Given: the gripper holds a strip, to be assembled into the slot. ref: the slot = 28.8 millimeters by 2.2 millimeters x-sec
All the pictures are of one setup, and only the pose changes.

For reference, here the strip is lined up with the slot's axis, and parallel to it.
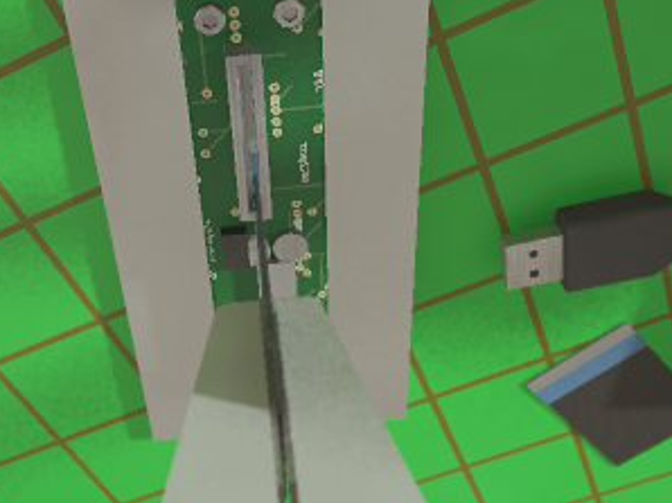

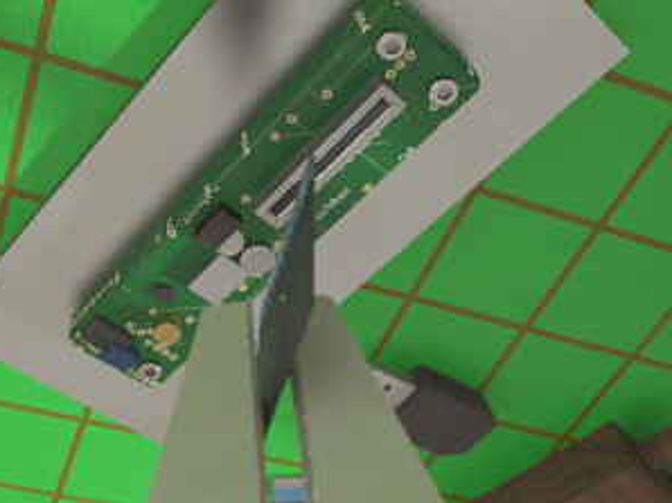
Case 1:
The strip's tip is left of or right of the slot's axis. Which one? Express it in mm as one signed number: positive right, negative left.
-8.8
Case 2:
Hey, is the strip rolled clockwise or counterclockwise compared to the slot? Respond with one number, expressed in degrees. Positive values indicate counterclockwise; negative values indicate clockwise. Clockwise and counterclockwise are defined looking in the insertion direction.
26
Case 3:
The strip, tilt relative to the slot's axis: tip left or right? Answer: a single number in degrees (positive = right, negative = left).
5
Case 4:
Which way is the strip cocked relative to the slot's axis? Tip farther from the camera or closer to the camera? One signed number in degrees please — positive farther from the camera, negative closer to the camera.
10
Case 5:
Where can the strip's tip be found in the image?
(287, 233)
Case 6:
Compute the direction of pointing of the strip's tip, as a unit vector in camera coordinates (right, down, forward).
[0.07, -0.53, 0.84]
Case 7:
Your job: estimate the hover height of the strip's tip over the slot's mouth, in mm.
20.5 mm

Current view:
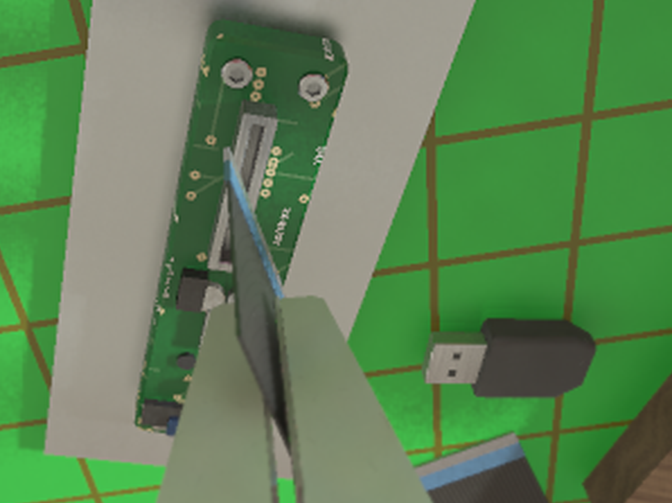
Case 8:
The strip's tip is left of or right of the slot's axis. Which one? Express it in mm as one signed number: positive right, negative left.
2.0
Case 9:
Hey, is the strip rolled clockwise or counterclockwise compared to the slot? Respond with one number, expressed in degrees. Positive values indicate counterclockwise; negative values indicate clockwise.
31
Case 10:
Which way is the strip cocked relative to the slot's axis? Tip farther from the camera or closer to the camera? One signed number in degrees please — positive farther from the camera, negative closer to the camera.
3
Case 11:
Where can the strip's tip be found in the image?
(255, 222)
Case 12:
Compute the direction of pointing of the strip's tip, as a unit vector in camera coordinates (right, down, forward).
[-0.04, -0.62, 0.78]
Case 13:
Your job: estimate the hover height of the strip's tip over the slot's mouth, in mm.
18.0 mm

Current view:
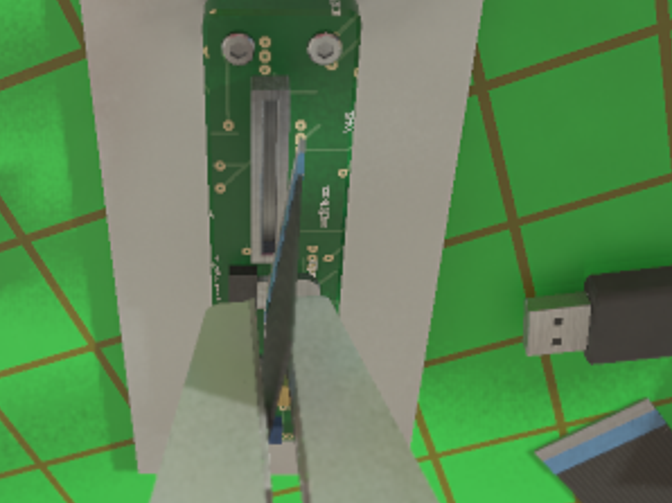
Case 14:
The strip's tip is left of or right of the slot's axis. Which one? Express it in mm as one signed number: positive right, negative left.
2.4
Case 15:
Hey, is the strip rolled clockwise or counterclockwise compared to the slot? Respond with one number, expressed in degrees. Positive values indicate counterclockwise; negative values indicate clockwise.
-9
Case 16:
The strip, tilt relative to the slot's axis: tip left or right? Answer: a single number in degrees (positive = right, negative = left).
4
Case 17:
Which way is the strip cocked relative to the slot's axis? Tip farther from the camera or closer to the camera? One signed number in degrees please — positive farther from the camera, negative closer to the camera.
0
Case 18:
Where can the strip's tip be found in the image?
(285, 215)
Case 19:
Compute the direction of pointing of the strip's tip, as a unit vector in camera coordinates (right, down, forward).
[0.08, -0.65, 0.75]
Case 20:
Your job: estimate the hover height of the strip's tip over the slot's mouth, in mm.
8.3 mm

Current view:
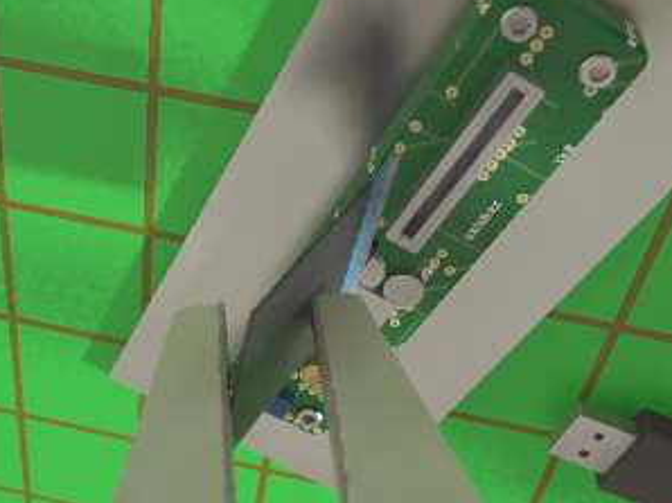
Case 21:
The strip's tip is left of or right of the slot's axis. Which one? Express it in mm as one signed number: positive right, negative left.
-11.6
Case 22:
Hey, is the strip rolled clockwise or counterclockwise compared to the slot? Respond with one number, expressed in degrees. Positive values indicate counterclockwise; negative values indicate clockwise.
16
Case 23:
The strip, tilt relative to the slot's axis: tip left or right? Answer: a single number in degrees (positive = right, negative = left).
17
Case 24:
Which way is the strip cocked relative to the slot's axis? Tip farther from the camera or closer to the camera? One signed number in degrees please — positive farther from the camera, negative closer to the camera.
2
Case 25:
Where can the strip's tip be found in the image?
(373, 228)
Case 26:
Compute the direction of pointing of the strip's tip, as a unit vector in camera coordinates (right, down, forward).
[0.48, -0.54, 0.69]
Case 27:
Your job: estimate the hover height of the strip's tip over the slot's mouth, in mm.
3.2 mm
